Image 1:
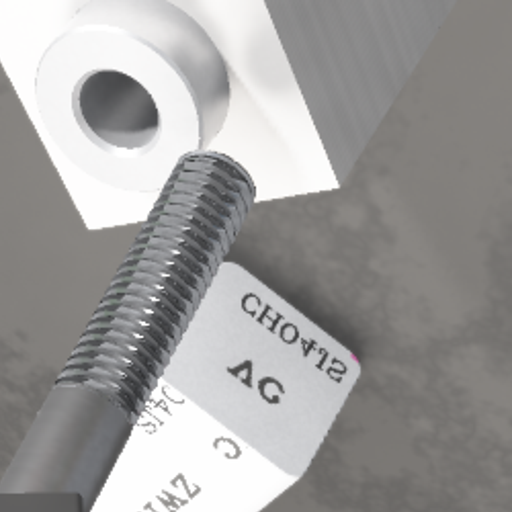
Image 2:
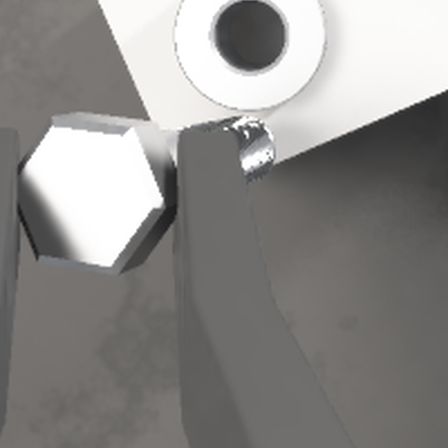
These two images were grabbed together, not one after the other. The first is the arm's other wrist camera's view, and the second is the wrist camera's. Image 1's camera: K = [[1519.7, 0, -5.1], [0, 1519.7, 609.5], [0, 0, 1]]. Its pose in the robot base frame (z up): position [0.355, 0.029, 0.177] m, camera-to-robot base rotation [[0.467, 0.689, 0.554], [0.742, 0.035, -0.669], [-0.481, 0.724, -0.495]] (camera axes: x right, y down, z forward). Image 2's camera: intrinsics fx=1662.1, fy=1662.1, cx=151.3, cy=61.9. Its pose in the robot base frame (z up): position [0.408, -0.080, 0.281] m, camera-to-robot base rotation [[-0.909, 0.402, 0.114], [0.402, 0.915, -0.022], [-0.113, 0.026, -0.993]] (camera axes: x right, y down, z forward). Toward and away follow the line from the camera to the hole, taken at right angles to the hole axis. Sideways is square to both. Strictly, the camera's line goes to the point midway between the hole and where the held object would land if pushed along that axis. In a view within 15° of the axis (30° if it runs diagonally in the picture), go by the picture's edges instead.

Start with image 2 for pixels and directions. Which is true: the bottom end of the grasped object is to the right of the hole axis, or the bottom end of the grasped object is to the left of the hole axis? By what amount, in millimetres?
0.4 mm left
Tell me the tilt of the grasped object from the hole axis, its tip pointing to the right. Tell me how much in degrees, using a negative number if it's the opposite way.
12
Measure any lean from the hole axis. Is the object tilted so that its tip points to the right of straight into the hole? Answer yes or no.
yes
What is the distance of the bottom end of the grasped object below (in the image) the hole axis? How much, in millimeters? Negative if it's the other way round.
16.1
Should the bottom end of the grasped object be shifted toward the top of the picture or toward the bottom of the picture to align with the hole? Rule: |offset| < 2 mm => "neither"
Up
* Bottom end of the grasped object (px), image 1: [217, 179]
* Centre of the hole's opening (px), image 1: [116, 114]
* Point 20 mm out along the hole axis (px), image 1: [37, 214]
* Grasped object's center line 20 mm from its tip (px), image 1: [143, 315]
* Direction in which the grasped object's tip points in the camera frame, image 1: [0.45, -0.83, 0.33]
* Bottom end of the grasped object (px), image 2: [243, 149]
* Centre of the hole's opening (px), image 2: [249, 35]
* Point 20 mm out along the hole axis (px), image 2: [241, 36]
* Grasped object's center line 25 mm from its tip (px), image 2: [192, 164]
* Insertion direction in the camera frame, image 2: [0.11, -0.03, 0.99]
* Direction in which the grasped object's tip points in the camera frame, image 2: [0.31, -0.02, 0.95]
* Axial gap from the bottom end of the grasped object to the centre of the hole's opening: 7.1 mm
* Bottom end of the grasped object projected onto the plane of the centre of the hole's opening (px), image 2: [246, 145]
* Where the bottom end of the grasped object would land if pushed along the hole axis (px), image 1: [242, 143]
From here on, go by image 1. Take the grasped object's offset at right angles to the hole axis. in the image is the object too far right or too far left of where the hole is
too far right
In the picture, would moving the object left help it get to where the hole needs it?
Yes
